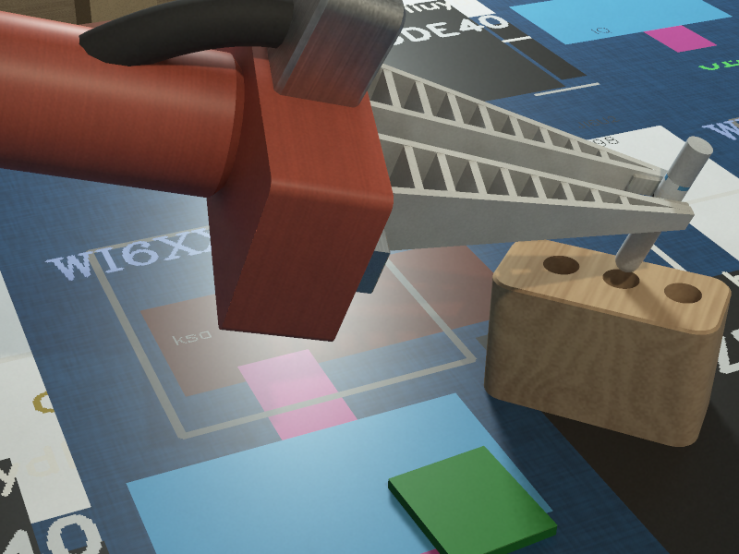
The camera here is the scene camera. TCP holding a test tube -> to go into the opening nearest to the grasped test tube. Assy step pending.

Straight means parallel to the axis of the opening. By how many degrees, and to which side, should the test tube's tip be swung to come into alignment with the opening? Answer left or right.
19 degrees, right
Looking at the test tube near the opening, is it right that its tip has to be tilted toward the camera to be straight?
Yes
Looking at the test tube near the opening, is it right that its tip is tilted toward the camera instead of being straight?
No
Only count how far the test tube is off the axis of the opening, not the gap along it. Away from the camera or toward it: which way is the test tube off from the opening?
away
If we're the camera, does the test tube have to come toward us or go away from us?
toward us
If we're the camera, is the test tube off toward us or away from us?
away from us
